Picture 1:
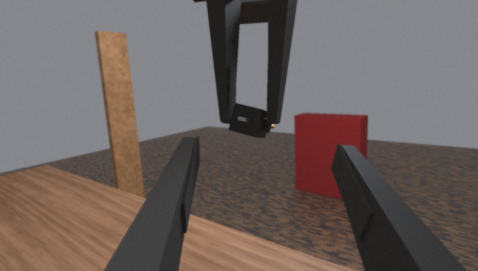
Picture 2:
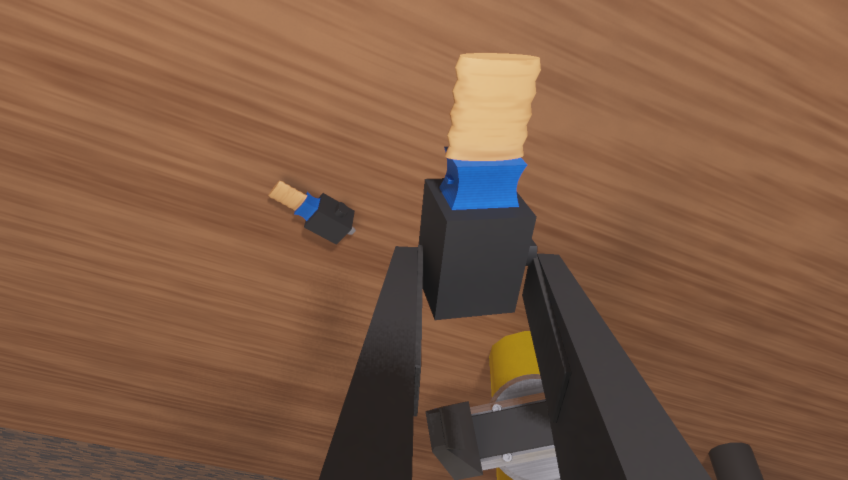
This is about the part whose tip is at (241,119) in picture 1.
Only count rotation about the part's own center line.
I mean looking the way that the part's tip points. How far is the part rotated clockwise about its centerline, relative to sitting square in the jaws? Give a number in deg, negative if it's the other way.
-14
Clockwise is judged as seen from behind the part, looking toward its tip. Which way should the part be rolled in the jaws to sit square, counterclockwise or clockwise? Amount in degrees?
clockwise, 14°
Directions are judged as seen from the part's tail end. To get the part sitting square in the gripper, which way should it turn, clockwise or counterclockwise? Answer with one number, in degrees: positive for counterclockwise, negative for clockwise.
-14
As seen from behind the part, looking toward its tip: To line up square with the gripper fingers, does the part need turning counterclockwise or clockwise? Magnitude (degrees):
clockwise, 14°
